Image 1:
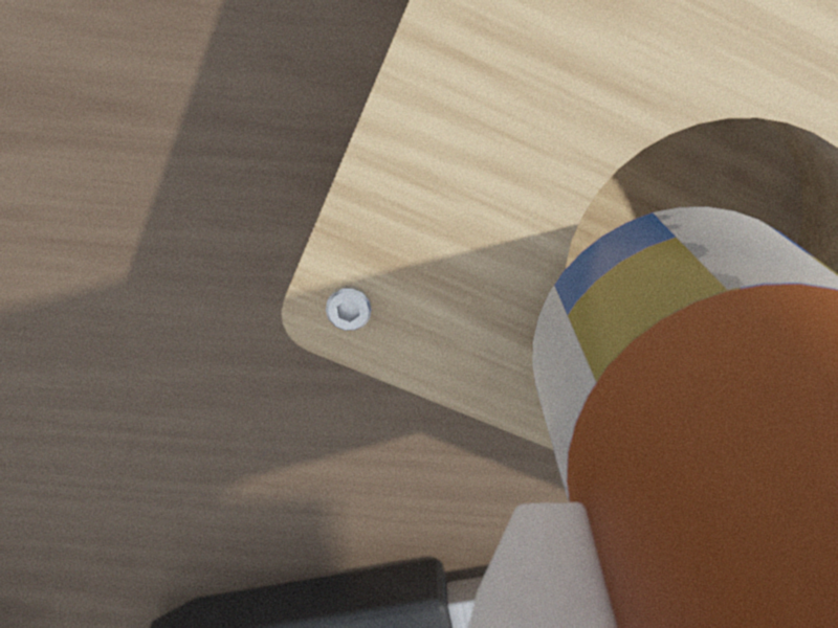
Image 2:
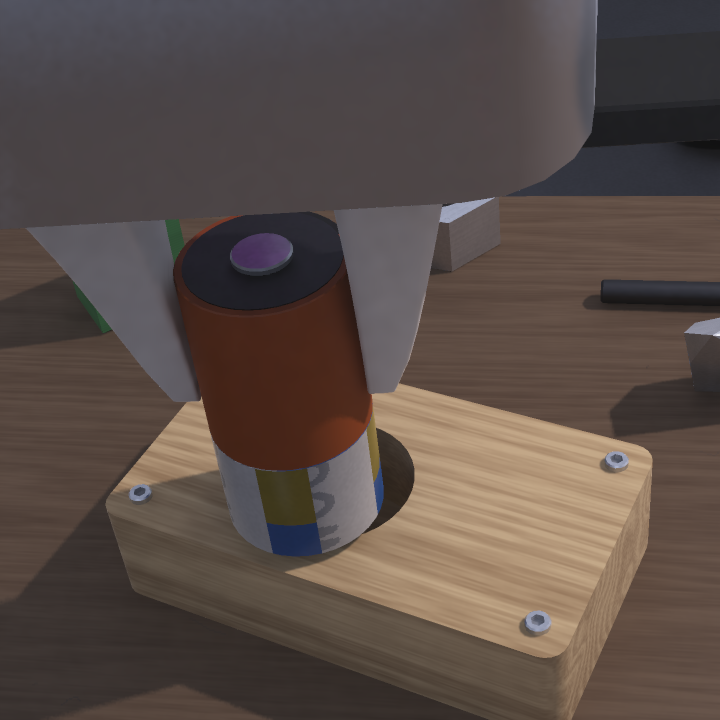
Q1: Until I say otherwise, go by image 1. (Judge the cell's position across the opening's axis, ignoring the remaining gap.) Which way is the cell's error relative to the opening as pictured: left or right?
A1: Left
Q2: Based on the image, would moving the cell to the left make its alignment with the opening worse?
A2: Yes
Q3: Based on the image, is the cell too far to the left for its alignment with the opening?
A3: Yes
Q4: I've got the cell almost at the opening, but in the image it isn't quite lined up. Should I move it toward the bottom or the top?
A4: top
